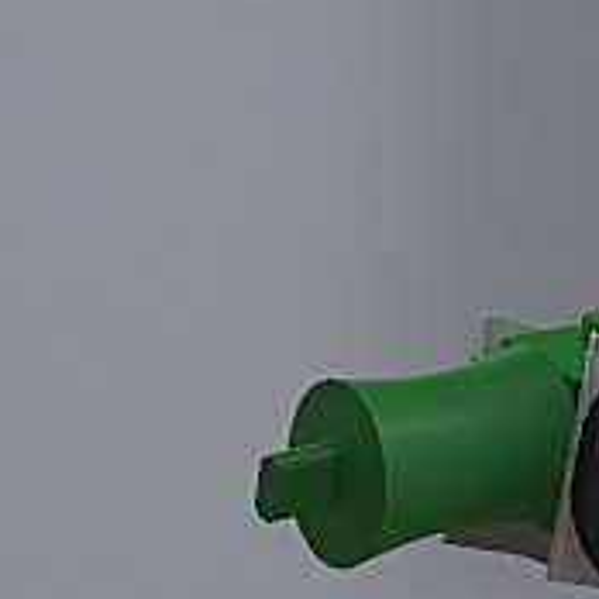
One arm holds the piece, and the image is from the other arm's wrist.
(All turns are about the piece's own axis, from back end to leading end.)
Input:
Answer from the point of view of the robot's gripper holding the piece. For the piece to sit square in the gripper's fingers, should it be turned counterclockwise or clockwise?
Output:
Clockwise
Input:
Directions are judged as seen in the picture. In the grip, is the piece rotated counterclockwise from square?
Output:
No
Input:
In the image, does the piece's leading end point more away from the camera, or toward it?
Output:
Toward
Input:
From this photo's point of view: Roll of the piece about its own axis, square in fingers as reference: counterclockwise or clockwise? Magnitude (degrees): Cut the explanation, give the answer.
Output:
16 degrees clockwise
